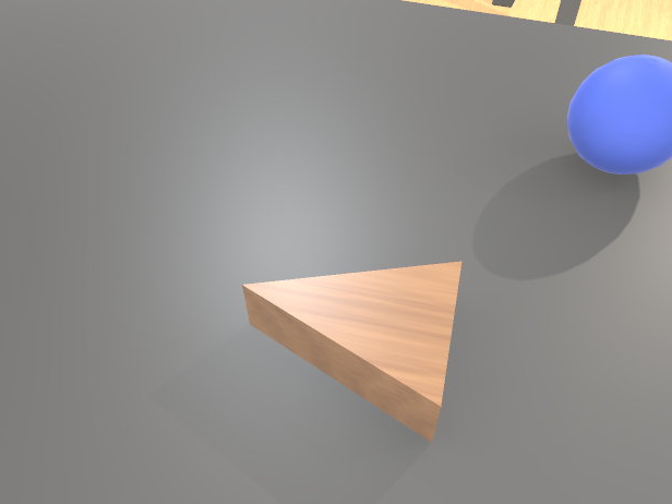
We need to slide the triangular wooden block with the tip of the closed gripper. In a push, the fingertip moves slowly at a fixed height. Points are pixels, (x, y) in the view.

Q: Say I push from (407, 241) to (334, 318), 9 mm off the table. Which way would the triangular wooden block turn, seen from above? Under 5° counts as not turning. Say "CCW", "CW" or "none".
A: CCW
